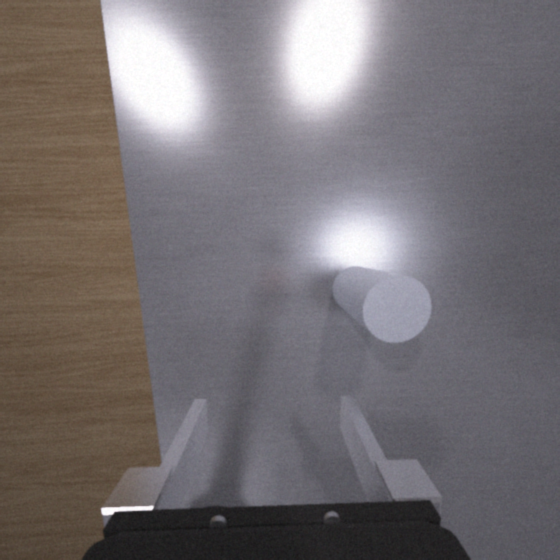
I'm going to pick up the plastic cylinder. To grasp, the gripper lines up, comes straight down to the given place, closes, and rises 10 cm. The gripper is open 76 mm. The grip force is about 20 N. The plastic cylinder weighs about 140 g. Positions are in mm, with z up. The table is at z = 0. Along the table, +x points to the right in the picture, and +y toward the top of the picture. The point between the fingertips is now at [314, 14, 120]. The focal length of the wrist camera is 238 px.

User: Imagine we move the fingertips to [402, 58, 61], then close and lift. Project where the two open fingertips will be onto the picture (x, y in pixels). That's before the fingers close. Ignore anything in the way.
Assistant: [335, 310] and [428, 309]

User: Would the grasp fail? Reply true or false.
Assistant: false

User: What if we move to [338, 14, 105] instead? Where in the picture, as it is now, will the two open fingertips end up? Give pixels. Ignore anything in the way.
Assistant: [251, 396] and [370, 394]

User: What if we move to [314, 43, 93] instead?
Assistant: [216, 346] and [330, 344]
